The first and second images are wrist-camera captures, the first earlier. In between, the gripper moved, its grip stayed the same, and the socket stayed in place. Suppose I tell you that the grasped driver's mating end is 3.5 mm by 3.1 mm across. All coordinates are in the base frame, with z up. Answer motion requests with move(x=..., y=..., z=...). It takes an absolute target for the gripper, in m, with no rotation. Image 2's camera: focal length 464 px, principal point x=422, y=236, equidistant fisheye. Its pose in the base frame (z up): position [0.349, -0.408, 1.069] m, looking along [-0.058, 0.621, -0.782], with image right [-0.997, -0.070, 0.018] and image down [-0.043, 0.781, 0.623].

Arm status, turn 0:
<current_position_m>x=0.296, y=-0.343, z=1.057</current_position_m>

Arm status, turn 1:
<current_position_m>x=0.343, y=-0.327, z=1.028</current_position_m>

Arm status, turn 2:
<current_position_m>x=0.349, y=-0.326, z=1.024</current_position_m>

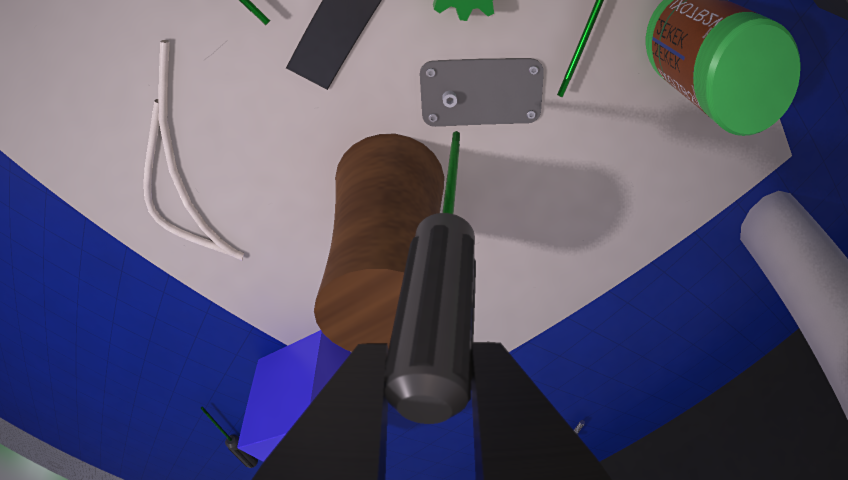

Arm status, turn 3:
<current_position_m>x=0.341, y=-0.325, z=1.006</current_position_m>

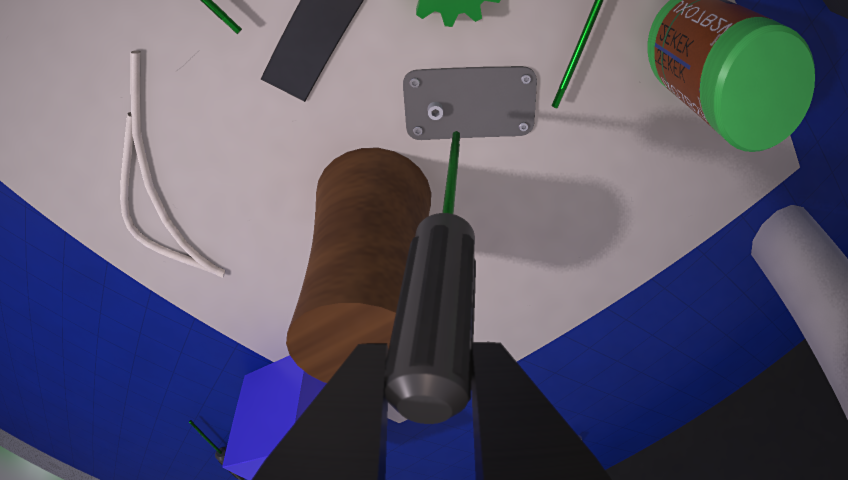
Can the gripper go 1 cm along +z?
move(x=0.341, y=-0.325, z=1.016)
